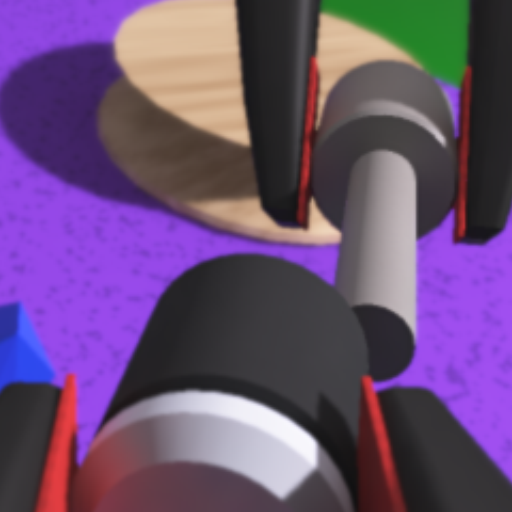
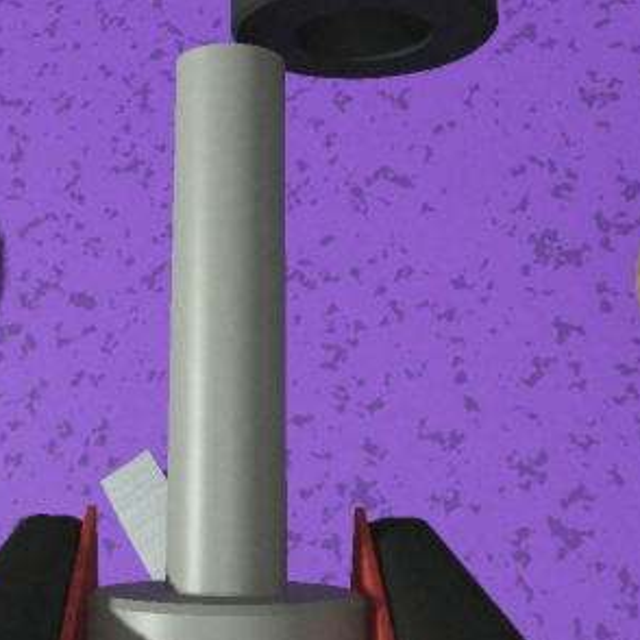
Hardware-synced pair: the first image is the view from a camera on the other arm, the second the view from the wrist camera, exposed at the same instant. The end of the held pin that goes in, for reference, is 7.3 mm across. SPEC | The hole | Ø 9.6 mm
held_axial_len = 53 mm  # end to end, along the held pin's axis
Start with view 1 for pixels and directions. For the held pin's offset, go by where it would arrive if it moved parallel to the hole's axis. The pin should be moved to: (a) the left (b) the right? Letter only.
a

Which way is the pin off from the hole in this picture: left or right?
right

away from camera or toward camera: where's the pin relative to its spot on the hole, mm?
toward camera, 1.5 mm

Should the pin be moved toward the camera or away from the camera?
away from the camera

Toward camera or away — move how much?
1.5 mm away from the camera.
